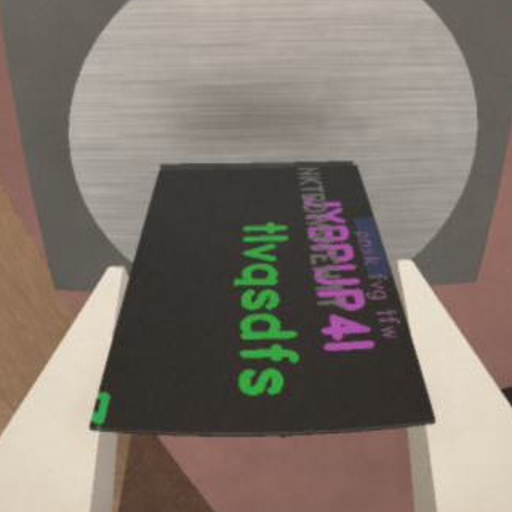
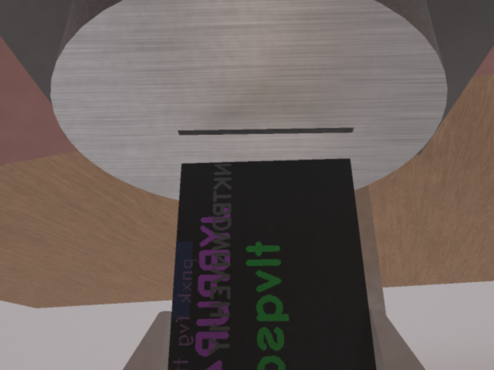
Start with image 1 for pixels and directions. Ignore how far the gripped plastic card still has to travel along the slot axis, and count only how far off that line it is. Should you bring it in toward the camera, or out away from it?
Out away from it
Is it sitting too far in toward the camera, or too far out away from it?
Too far in toward the camera
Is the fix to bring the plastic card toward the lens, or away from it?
Away from the lens, 4.2 mm.
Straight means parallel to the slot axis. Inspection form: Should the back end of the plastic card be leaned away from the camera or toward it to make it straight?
The back end should be leaned 2° away from the camera.
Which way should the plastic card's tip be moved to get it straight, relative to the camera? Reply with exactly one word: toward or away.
toward
